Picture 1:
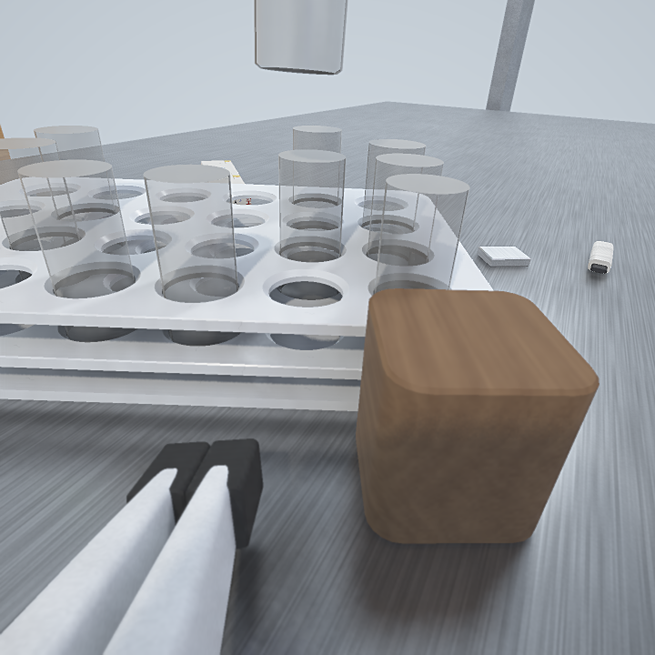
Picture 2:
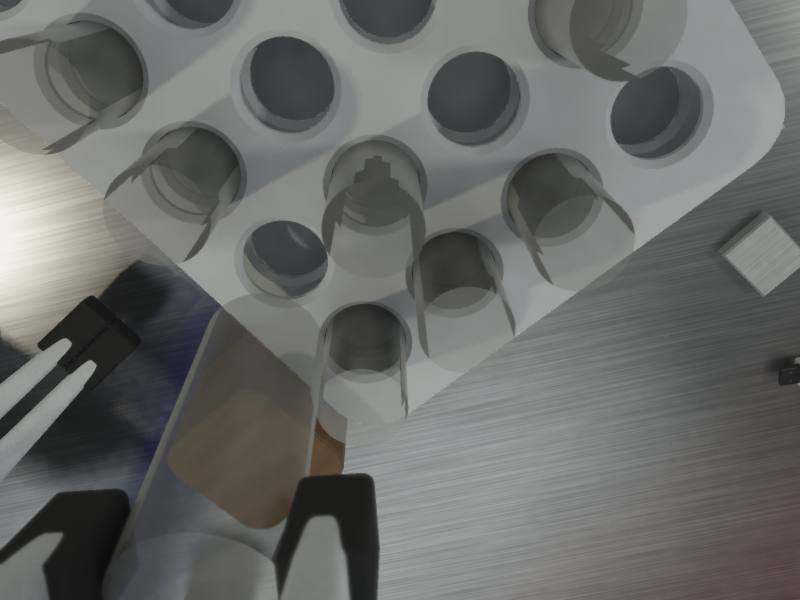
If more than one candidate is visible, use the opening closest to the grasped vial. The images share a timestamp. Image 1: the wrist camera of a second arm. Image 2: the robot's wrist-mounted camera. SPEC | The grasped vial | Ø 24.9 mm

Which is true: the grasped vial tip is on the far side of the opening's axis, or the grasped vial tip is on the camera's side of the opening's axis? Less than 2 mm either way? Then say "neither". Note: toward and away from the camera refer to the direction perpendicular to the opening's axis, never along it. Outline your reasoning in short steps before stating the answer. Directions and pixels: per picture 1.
Picture 1: leading end at (298, 70), opening at (306, 286)
Picture 2: leading end at (265, 343), opening at (284, 263)
Let g be the gap along the axis, d the offset away from picture 1's camera, and s the offset to the right in picture 1
s ≈ -3.0 mm
In picture 1 it looks 61.1 mm out along the axis: 0.9 g + 0.44 d = 61.1
In picture 2 it looks 17.3 mm out along the axis: 0.41 g - 0.82 d + 0.41 s = 17.3
Solving: g = 63.4 mm, d = 9.1 mm
Answer: Far side

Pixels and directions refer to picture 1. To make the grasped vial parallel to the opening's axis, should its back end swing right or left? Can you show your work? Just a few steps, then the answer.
Leading end at (298, 70)
10 mm back along its center line: (300, 28)
If it were straight, that would be at (298, 28)
The difference has a component of 1.2 px right
At about 3.67 px/mm, that's 1.2 / 3.67 = 0.3 mm
Its back end leans asin(0.3 / 10) = 2° that way, so its leading end points left
Answer: Left

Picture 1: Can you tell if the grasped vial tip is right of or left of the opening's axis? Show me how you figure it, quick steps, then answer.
Leading end at (298, 70), opening at (306, 286)
Gap along the axis ≈ 63.6 mm
Pushed straight in, it lands at (297, 275)
Its miss has a component of 8.7 px left
Scale that way ≈ 2.87 px/mm
Offset = 8.7 / 2.87 = 3.0 mm
Answer: Left

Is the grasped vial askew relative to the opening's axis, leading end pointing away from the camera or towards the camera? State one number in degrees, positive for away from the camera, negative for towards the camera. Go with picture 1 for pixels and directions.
+1
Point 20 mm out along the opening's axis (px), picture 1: (307, 229)
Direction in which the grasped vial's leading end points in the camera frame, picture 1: [-0.07, 0.84, 0.53]
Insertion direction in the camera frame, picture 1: [-0.04, 0.86, 0.52]
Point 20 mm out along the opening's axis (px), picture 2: (275, 292)
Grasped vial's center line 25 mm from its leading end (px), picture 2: (247, 415)
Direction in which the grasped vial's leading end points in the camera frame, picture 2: [-0.03, -0.47, 0.88]
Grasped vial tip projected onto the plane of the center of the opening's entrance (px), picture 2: (297, 236)
